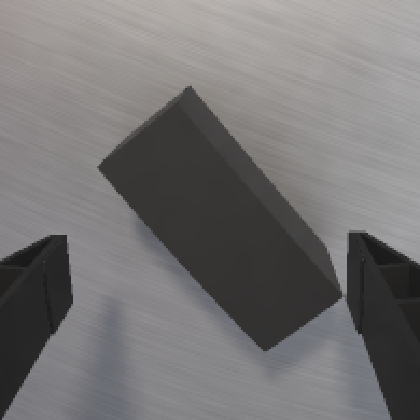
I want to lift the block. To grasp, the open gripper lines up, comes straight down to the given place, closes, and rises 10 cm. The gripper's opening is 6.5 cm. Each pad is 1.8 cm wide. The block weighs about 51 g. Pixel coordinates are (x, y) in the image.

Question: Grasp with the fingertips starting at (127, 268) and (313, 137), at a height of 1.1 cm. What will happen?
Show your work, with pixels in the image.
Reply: Way in: clear.
The fingers overlap it by 2.4 cm from their tips.
Width at the pads: 2.5 cm
Once gripped, the pads press on it head-on.
Weight: about 51 g
Center of mass: (224, 213), 0.1 cm horizontally from the middle of where it's gripped
The pads can hold that.
Answer: It's held firmly, and lifts cleanly.
